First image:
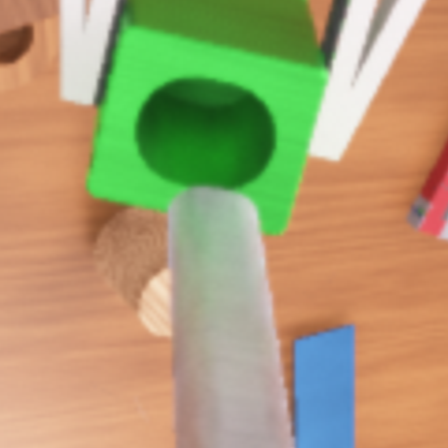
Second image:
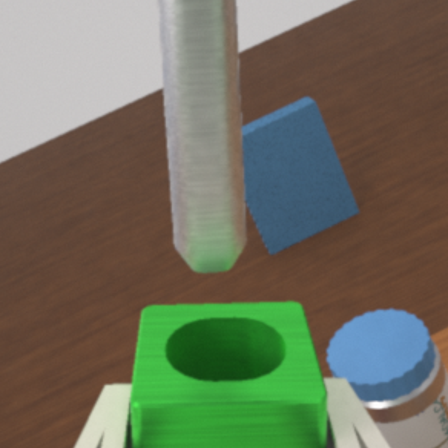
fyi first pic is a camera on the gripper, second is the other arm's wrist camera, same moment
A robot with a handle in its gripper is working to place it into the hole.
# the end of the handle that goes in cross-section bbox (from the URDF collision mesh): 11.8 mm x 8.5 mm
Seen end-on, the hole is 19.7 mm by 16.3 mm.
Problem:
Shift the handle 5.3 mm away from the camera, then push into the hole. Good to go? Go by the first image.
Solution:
Not yet. That move goes the wrong way. Move the handle 5.3 mm toward the camera. Then guide it straight in.
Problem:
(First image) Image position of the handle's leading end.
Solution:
(211, 205)
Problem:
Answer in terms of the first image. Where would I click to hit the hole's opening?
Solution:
(205, 134)
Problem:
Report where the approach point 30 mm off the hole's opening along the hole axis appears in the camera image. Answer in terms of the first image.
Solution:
(208, 224)
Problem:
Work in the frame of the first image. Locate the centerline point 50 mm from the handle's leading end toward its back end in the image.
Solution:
(231, 412)
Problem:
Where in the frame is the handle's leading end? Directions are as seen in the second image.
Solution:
(211, 264)
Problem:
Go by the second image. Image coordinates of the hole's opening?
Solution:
(225, 347)
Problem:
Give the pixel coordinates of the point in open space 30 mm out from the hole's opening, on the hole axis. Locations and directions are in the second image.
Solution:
(222, 174)
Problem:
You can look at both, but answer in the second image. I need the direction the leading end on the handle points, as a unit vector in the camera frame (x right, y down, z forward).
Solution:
[0.06, 0.97, 0.24]
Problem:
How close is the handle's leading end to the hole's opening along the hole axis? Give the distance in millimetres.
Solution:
12.1 mm
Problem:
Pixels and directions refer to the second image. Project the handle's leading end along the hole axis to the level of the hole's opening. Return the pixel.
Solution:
(213, 328)
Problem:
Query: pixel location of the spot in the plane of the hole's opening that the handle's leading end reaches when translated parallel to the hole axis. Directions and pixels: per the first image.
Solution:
(210, 170)
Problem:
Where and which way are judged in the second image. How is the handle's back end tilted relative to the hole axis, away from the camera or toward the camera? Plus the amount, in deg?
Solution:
Away, 1 degree
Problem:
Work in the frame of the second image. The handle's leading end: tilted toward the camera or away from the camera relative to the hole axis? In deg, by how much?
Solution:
Toward, 1 degree
